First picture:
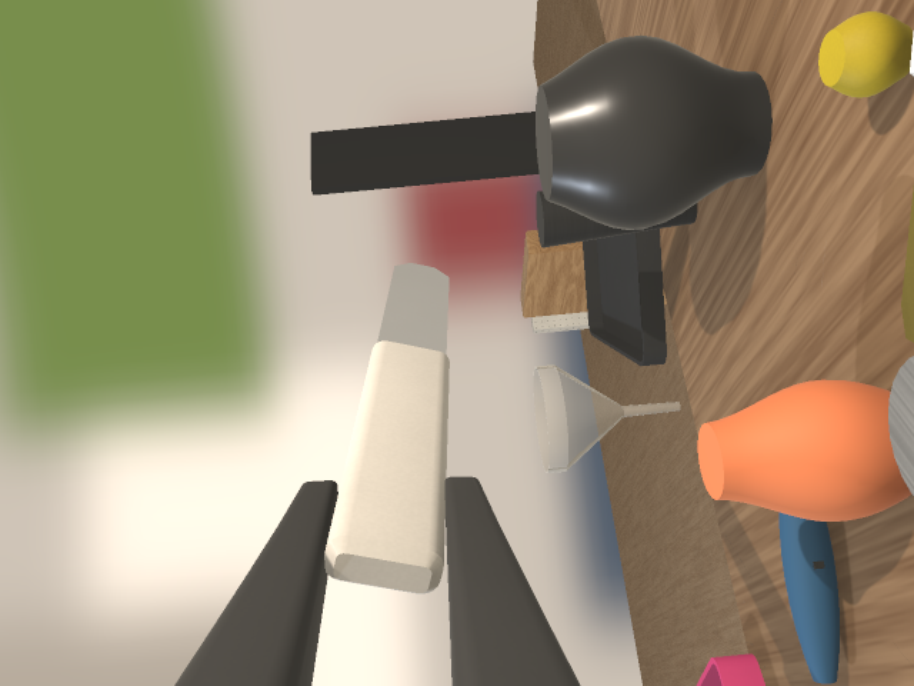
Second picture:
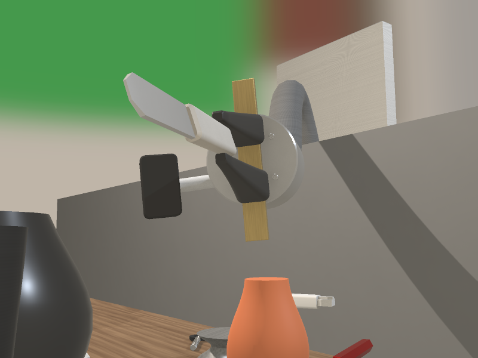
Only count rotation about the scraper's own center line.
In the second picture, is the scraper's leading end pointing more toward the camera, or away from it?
toward
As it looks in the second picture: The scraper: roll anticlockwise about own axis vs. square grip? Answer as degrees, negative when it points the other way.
12.8
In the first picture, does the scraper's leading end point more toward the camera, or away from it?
away
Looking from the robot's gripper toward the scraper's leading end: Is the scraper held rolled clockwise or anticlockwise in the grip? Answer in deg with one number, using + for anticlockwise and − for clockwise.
-12.8
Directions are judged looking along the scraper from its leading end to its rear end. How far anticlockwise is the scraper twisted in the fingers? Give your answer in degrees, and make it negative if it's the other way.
12.8
